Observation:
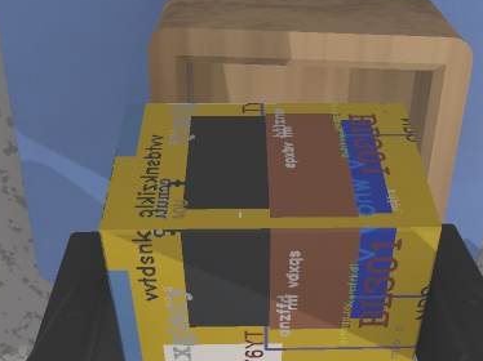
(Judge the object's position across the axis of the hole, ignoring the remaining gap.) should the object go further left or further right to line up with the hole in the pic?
further right

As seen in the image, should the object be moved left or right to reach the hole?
Right

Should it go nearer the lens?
No

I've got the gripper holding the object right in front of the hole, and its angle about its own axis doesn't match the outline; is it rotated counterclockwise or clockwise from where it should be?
It's rotated 2° counterclockwise from where it should be.

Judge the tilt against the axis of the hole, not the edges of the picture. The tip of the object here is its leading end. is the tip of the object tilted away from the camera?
no
